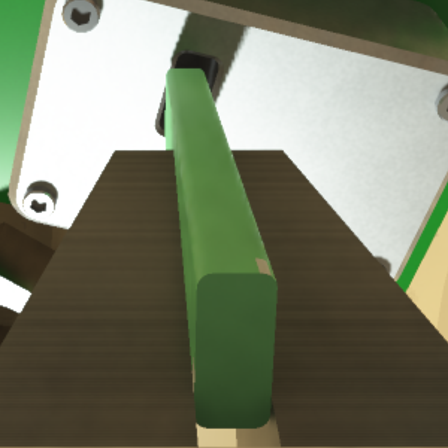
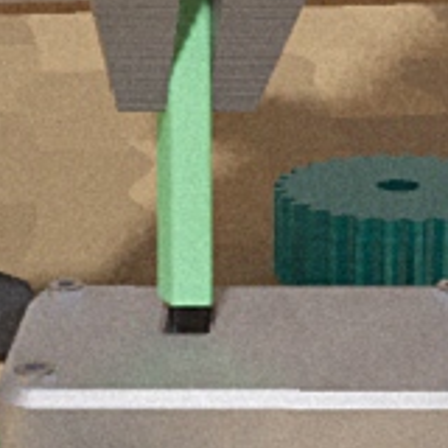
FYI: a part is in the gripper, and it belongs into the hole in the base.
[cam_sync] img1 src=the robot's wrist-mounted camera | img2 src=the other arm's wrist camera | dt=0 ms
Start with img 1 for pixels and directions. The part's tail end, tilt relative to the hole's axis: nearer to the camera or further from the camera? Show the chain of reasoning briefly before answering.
If it were straight, the part would be seen about 27° from end-on
It's seen about 15° from end-on
Its tail end leans 27 - 15 = 12° nearer to the camera, so its tip points further from the camera
=> nearer

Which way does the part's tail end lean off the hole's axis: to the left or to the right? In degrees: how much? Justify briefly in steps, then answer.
Tip at (184, 110)
50 mm back along its center line: (213, 252)
If it were straight, that would be at (185, 342)
The difference has a component of 28.3 px to the right
At about 10.67 px/mm, that's 28.3 / 10.67 = 2.7 mm
Its tail end leans asin(2.7 / 50) = 3° that way, so its tip points to the left
=> right, 3 degrees

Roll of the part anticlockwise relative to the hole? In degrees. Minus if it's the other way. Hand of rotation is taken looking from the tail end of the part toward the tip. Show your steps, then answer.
Across its tip, its midline runs from (165, 110) to (203, 110)
Matched to the hole, that would run from (165, 106) to (203, 115)
So it's rolled about 14° anticlockwise
=> 14
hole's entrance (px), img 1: (188, 97)
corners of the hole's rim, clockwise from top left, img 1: (179, 52), (221, 62), (196, 140), (156, 131)
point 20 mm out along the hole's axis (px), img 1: (189, 164)
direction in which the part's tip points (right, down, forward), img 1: [0.00, -0.31, 0.95]
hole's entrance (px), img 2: (188, 316)
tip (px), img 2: (184, 299)
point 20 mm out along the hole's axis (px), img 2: (185, 178)
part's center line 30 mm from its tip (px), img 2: (182, 82)
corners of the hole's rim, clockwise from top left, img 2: (168, 300), (212, 300), (208, 333), (162, 333)
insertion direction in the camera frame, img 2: [0.01, 0.94, 0.34]
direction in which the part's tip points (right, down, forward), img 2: [0.00, 0.99, 0.14]
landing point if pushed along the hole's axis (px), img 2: (185, 318)
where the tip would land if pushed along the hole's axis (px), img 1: (184, 102)
